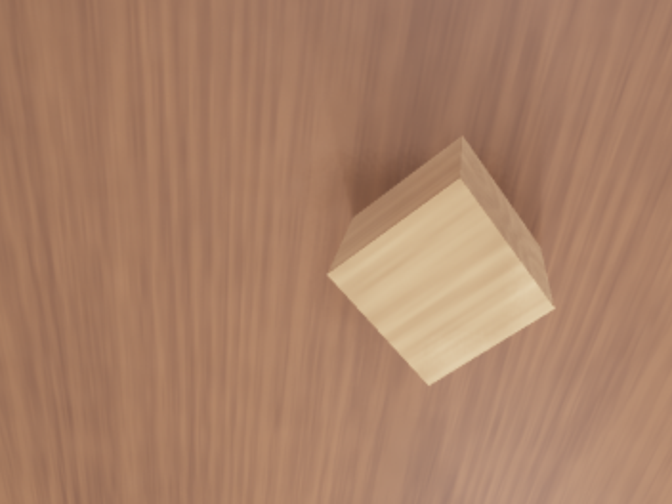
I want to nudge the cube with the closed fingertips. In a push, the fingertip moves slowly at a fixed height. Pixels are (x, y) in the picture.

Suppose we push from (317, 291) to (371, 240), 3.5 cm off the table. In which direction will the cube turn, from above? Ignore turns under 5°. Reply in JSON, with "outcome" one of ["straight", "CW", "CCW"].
{"outcome": "CW"}
